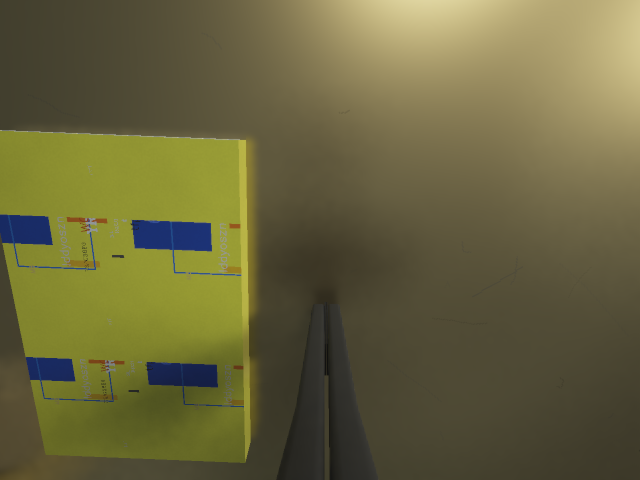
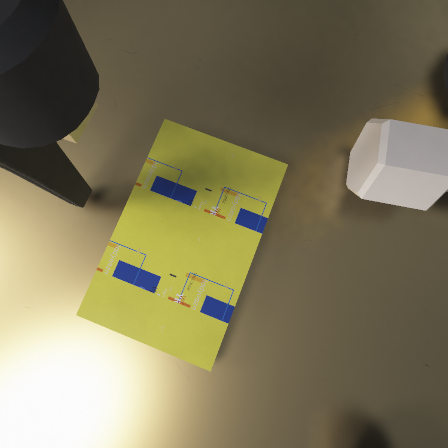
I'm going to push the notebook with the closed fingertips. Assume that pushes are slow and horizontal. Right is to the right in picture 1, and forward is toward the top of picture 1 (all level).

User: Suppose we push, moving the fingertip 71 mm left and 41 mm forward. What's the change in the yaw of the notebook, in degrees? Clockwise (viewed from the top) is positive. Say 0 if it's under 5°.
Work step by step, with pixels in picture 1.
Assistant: The push goes from [326, 316] to [150, 223].
In picture 1, it goes mostly left.
The center of mass is at [137, 311].
The push's line passes above the center of mass.
Pushing left, above the center of mass, turns it counterclockwise.
Answer: -27

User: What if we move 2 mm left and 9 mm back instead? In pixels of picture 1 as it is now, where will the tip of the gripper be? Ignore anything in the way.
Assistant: [321, 333]

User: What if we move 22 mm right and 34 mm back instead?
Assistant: [374, 384]

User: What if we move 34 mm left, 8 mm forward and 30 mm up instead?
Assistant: [229, 334]
